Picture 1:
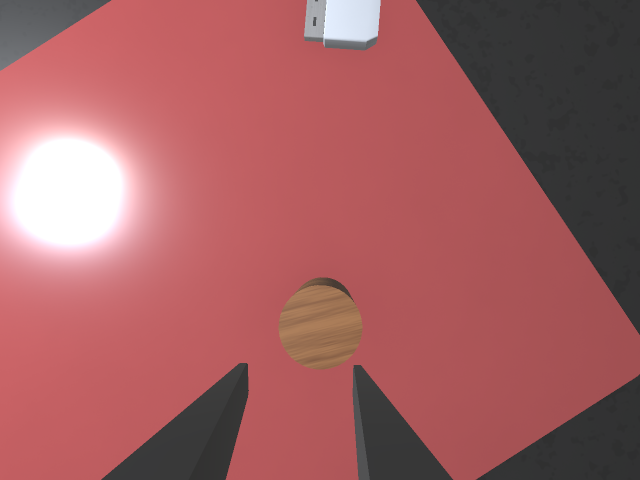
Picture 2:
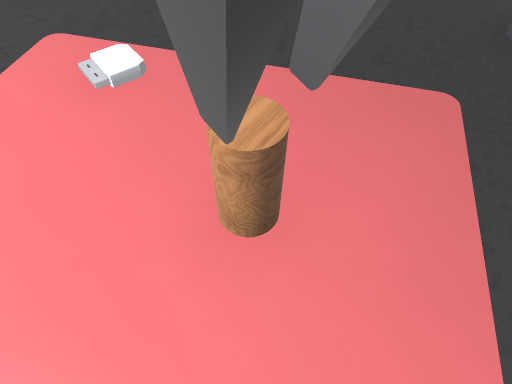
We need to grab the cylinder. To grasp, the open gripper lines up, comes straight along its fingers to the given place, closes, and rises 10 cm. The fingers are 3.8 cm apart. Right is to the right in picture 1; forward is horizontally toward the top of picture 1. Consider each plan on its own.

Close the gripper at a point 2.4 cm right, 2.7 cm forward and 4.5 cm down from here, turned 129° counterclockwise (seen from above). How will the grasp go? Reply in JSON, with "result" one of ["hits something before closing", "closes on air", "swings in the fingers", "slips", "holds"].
{"result": "slips"}

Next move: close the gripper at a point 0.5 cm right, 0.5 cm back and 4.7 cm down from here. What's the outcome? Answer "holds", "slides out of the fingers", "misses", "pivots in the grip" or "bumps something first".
slides out of the fingers

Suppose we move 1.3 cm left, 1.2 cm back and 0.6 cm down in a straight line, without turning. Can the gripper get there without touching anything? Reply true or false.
true
